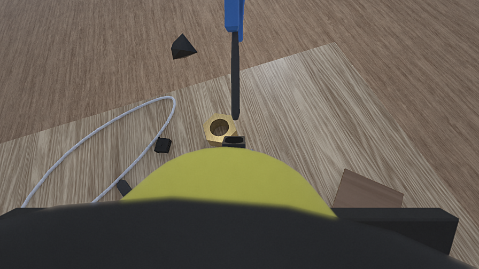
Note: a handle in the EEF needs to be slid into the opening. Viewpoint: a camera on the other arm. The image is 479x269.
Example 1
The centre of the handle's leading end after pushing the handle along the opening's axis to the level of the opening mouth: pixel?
[235, 136]

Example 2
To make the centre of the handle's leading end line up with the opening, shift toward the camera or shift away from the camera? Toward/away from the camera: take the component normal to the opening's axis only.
toward

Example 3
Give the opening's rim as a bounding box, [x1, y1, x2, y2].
[224, 136, 243, 143]

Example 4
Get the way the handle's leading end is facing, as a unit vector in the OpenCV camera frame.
[0.01, 1.00, -0.04]

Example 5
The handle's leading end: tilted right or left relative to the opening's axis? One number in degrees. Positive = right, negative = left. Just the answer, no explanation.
0

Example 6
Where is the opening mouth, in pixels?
[234, 139]

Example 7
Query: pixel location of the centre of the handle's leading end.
[235, 119]

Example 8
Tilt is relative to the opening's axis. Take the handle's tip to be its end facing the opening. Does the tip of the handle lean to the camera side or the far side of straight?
It leans to the camera side, by 14°.

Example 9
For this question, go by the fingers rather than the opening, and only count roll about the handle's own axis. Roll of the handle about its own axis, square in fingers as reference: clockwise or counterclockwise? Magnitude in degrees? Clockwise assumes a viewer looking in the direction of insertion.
counterclockwise, 16°

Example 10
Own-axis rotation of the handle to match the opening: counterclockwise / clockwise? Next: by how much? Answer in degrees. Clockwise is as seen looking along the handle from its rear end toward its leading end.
clockwise, 9°

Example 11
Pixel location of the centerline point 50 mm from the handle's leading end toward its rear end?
[235, 49]

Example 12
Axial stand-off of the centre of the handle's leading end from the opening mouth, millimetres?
12 mm

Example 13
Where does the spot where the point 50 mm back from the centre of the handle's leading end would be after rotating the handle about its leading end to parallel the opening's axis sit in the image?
[235, 41]
